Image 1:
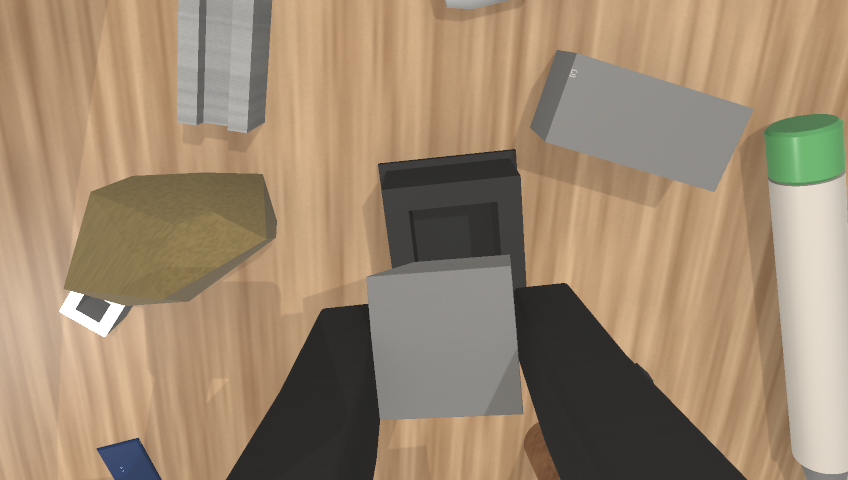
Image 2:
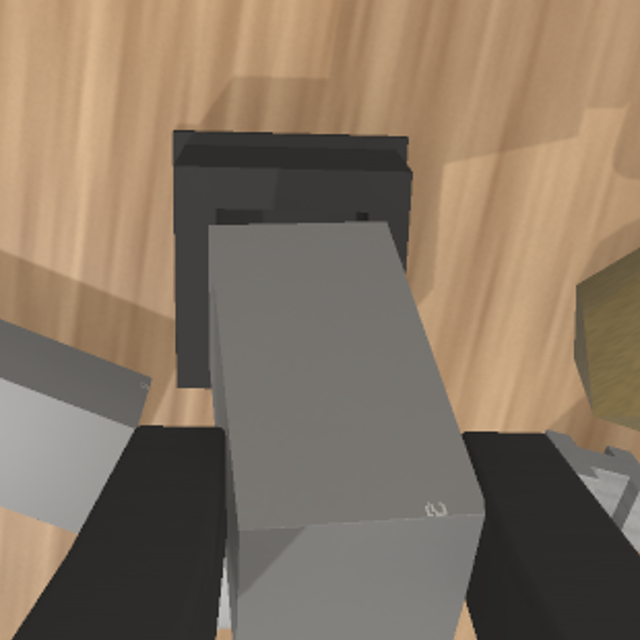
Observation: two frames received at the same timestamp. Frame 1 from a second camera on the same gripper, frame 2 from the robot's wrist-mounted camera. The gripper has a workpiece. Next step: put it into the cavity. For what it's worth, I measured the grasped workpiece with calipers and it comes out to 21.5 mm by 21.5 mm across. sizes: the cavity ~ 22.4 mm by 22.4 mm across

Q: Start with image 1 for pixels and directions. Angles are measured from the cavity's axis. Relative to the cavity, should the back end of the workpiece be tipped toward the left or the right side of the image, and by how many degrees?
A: Toward the right side, 5.1 degrees
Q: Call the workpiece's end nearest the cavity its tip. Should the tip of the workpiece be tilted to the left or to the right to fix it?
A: The tip should be tilted to the left.
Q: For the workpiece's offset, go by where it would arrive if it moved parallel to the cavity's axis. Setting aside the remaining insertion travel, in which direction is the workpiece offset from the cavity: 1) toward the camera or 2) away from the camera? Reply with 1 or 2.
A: 2
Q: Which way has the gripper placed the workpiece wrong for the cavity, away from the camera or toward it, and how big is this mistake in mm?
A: Away from the camera, 5.5 mm.
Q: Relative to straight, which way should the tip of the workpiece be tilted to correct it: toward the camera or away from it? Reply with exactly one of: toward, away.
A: toward
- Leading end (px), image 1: [465, 306]
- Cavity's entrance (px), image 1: [456, 247]
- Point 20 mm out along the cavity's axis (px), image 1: [461, 279]
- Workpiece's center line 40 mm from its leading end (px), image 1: [447, 337]
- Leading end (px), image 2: [294, 294]
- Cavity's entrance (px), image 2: [290, 283]
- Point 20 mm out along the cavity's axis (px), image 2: [294, 328]
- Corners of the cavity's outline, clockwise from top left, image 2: [216, 208], [368, 212], [361, 354], [216, 352]
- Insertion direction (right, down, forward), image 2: [-0.04, -0.34, 0.94]
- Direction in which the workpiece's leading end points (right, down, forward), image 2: [-0.13, -0.64, 0.76]
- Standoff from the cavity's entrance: 22.6 mm
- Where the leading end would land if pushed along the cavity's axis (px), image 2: [290, 248]
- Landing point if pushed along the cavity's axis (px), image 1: [459, 267]
